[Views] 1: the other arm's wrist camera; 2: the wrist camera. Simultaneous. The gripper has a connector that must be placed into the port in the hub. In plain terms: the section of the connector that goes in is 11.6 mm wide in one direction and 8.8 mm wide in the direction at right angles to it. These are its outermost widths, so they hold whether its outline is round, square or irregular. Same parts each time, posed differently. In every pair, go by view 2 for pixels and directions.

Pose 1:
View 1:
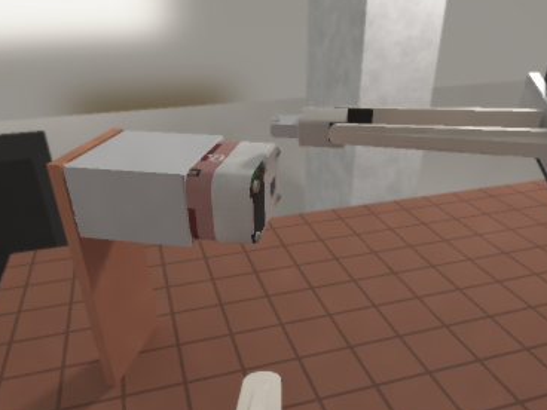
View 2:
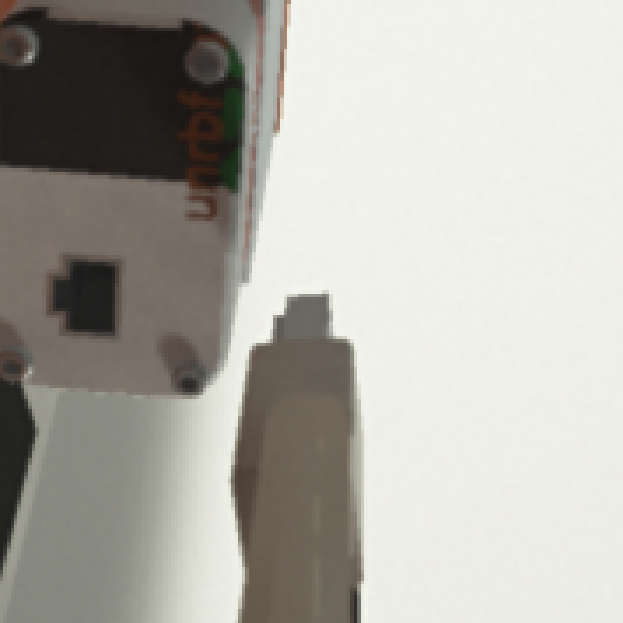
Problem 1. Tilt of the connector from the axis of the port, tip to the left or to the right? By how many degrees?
0°
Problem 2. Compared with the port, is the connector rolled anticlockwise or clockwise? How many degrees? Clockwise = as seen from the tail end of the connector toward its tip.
10° anticlockwise
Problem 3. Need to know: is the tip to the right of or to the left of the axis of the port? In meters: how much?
0.033 m right
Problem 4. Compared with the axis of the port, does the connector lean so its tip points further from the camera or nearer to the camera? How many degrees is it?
0°
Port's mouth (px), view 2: (91, 297)

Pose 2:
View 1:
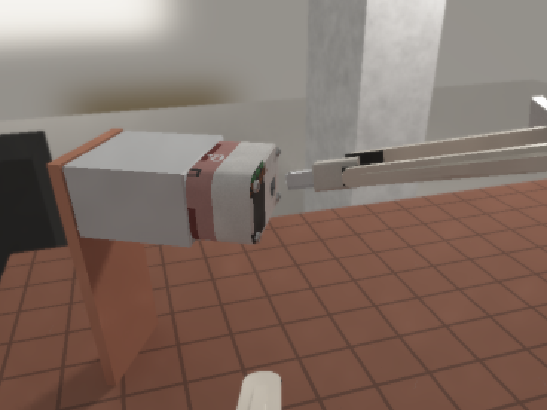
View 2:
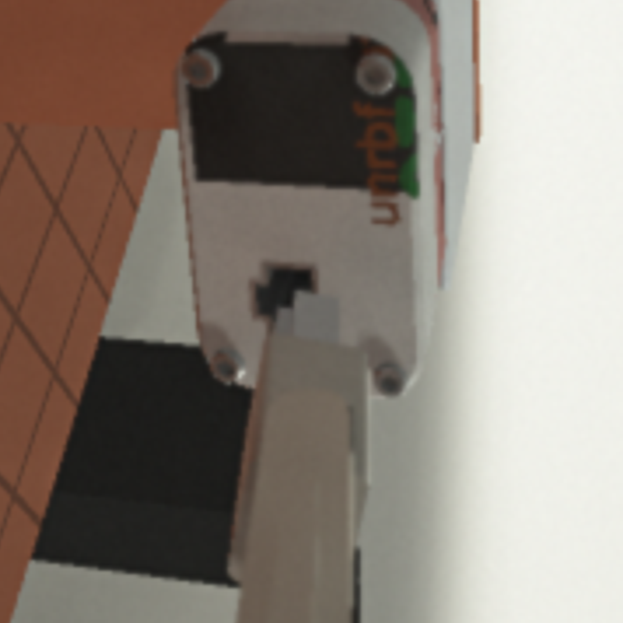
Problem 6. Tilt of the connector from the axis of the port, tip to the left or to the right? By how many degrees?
9° left
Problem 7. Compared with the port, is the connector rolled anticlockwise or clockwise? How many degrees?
13° clockwise
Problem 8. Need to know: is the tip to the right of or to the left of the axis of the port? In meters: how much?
0.004 m right
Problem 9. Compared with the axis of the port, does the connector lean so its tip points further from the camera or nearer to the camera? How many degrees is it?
3° further
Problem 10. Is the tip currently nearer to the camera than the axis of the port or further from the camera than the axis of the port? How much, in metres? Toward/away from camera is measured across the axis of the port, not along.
0.004 m nearer
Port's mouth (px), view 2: (291, 302)

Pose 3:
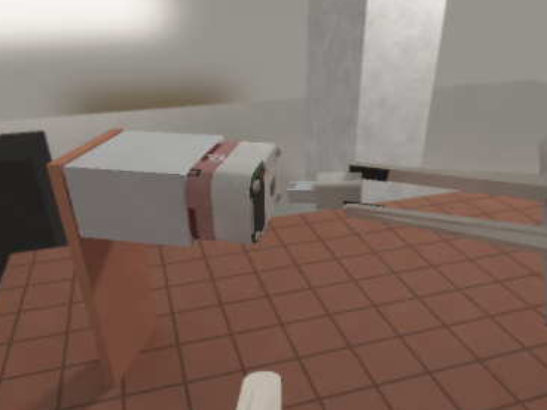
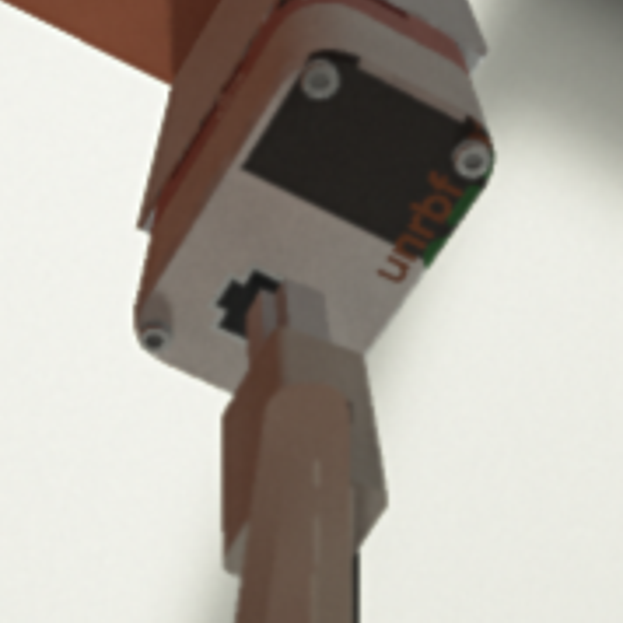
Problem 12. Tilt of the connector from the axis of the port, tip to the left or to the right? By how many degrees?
4° left
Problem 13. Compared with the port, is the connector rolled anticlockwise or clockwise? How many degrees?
3° anticlockwise
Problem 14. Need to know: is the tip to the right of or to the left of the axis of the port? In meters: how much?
0.005 m right
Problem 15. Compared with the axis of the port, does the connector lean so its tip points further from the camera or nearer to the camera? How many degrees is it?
2° nearer
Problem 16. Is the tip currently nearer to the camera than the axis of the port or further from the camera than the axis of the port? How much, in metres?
0.007 m nearer
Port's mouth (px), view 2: (255, 307)
